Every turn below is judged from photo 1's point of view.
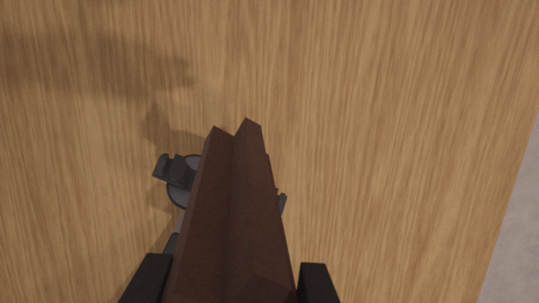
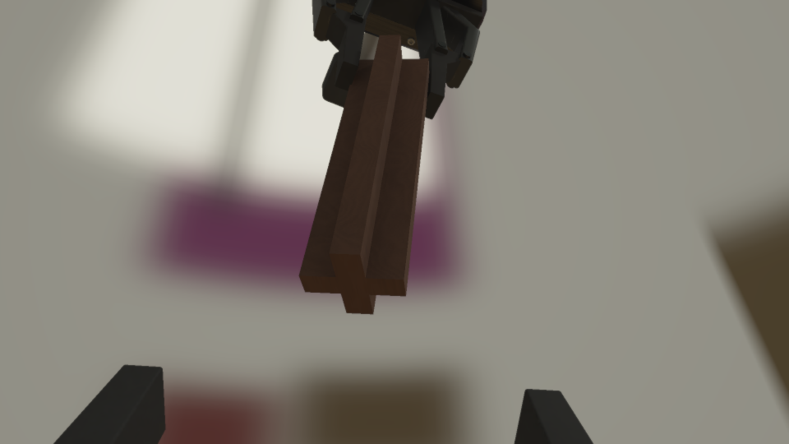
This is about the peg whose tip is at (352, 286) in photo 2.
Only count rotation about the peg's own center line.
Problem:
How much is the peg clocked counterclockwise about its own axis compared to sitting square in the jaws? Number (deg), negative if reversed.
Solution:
-25
